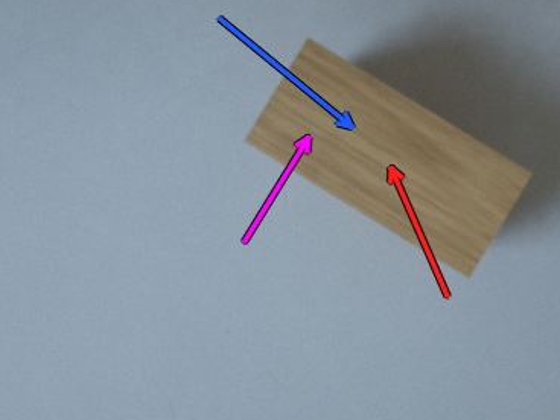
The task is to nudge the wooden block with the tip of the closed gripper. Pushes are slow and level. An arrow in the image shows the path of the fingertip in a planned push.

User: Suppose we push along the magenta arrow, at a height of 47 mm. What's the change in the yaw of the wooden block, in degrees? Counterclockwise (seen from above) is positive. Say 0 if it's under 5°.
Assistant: -21
